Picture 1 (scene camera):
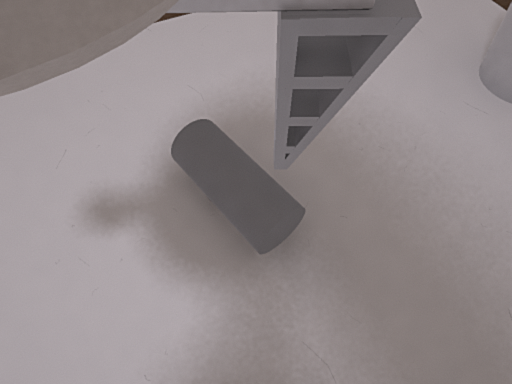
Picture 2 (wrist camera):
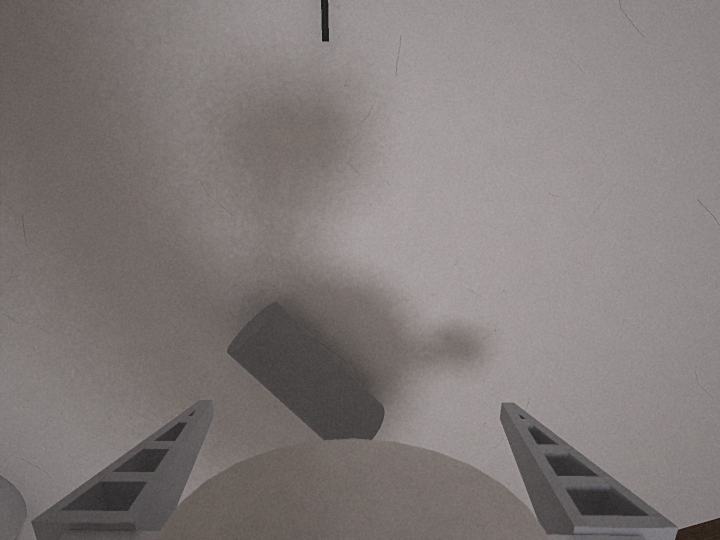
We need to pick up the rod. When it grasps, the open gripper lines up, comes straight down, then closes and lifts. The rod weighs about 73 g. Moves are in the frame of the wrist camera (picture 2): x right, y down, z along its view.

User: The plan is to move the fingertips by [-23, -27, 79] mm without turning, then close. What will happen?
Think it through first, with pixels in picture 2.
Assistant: Open fingertips: [219, 307] and [406, 308]
Their height above the table: 15 mm
Way in: clear.
The fingers overlap it by 16 mm from their tips.
They only catch its edge, so the first finger pushes it aside.
Answer: A finger catches its edge, and pushes it aside.

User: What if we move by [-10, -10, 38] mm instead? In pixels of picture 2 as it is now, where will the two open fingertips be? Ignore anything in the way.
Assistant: [218, 355] and [446, 357]

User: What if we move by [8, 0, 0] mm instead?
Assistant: [238, 407] and [525, 410]
